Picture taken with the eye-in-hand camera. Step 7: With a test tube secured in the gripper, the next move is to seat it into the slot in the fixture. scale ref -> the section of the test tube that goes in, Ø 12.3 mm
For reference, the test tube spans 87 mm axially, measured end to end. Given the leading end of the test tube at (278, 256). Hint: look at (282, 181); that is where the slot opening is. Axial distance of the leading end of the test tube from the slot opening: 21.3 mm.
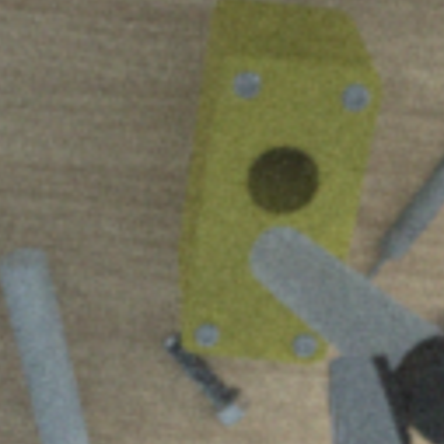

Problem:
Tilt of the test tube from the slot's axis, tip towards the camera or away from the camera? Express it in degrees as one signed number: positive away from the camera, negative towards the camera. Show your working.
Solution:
Tip at (278, 256)
50 mm back along its center line: (366, 326)
If it were straight, that would be at (303, 385)
The difference has a component of 39.1 px towards the camera
At about 5.26 px/mm, that's 39.1 / 5.26 = 7.4 mm
Its back end leans asin(7.4 / 50) = 9° that way, so its tip points away from the camera
Answer: 9
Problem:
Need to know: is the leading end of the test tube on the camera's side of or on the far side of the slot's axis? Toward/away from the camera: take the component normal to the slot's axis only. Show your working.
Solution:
Tip at (278, 256), slot at (282, 181)
Gap along the axis ≈ 21.3 mm
Pushed straight in, it lands at (270, 213)
Its miss has a component of 28.8 px away from the camera
Scale that way ≈ 4.41 px/mm
Offset = 28.8 / 4.41 = 6.5 mm
Answer: Far side
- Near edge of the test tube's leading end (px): (272, 230)
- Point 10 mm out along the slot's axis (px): (287, 199)
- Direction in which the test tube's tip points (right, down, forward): [-0.20, -0.32, 0.93]
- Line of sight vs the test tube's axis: 21°
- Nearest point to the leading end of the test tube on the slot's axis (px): (292, 222)
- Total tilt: 16°
